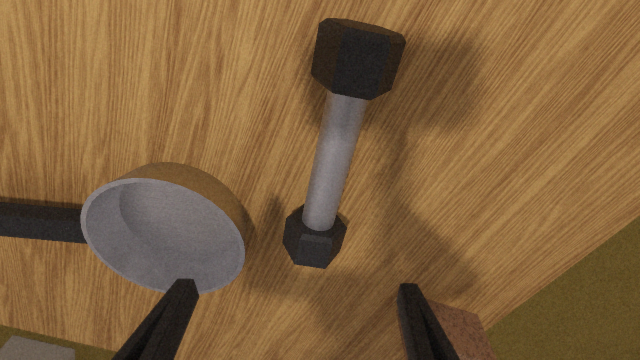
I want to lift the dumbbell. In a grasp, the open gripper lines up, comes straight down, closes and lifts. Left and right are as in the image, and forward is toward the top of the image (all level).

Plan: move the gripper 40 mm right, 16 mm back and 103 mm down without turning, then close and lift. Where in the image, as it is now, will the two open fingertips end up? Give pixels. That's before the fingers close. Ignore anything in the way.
[322, 170] and [428, 171]

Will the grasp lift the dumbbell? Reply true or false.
false

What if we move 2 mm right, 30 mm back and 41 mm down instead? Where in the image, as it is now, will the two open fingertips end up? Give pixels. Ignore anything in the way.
[243, 258] and [378, 261]

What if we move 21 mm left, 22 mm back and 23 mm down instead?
[178, 275] and [331, 278]

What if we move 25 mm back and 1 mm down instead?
[212, 327] and [388, 331]

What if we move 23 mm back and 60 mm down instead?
[246, 220] and [371, 222]

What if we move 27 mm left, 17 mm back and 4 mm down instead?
[140, 304] and [317, 308]

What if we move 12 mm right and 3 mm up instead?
[230, 295] and [437, 300]
